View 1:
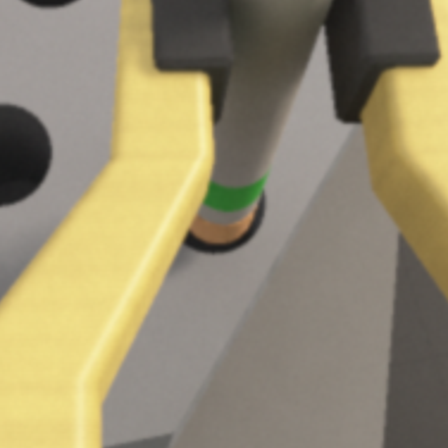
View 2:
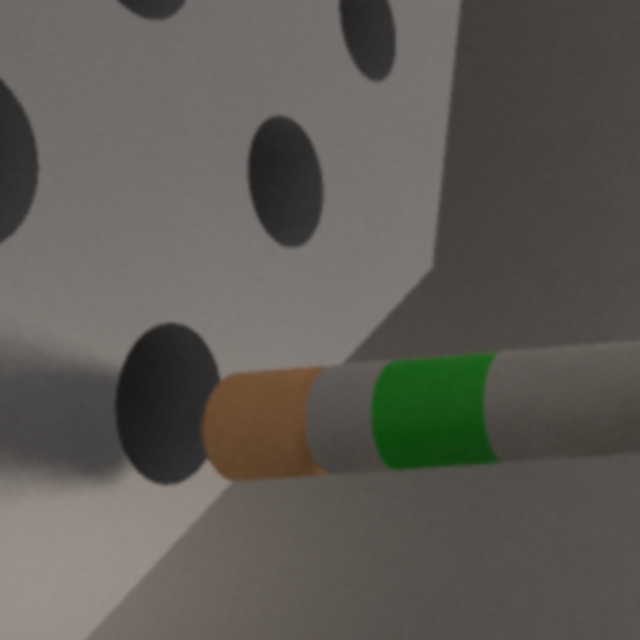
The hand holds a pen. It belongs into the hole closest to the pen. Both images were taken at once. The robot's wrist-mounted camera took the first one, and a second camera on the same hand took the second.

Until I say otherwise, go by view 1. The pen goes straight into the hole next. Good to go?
No. Move the pen 2.7 mm away from the camera. Then guide it straight in.
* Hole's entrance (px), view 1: [212, 199]
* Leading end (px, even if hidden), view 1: [216, 207]
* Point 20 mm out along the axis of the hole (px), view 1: [223, 152]
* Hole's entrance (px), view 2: [172, 403]
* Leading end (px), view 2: [227, 427]
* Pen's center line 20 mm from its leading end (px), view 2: [446, 411]
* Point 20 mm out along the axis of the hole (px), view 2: [385, 386]
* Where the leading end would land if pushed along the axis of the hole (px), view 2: [162, 432]
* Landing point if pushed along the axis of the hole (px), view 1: [212, 220]
